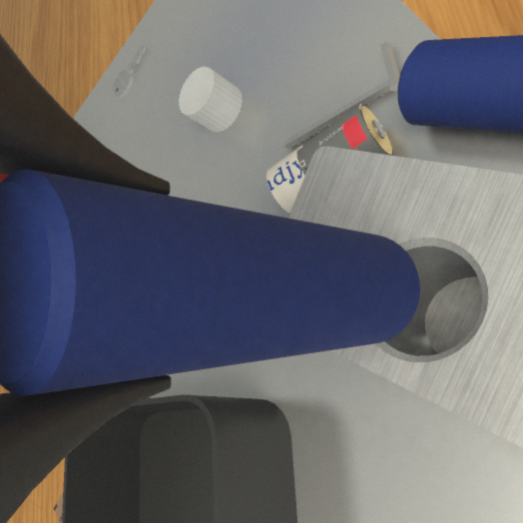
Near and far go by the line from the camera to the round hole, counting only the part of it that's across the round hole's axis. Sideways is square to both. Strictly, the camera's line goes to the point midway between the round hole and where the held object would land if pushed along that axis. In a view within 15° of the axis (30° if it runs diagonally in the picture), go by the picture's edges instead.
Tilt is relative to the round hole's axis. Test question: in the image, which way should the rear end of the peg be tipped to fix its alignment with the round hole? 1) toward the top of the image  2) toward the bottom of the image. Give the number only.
1

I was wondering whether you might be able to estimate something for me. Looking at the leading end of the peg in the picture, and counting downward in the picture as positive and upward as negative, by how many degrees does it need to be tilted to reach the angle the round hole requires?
+9°

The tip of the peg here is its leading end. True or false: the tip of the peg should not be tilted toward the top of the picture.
True

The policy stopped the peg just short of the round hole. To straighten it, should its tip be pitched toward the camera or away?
Its tip should be pitched toward the camera.

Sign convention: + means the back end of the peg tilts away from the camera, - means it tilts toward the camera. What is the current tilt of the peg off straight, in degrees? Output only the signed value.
-4

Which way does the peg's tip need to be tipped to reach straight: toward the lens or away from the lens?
Toward the lens, by 4°.

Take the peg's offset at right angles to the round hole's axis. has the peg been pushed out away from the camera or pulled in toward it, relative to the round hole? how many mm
pushed out away from the camera, 9.2 mm

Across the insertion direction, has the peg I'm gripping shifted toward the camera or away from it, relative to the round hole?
It has shifted away from the camera.

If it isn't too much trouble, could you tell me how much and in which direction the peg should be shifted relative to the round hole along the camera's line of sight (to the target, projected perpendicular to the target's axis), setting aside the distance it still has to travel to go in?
9.2 mm toward the camera
